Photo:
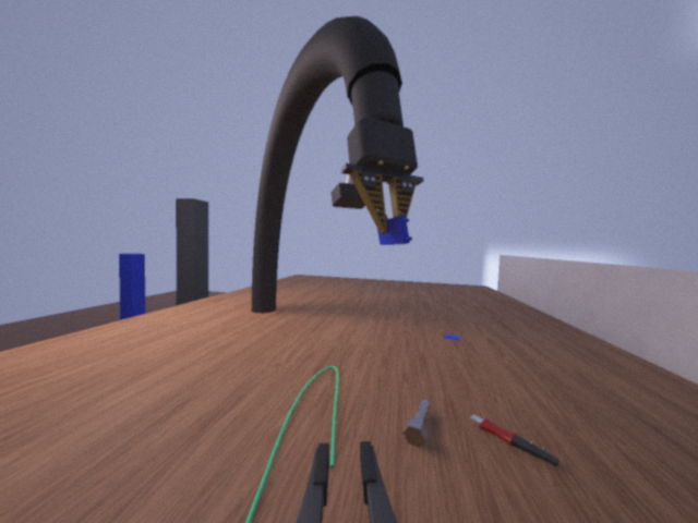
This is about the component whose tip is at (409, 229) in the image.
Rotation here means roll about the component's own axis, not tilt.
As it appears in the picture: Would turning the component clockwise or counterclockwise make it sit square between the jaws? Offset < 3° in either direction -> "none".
Clockwise

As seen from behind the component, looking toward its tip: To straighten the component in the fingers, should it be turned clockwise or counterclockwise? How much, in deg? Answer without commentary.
14° counterclockwise

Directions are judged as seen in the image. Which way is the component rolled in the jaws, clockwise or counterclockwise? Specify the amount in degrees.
14° counterclockwise
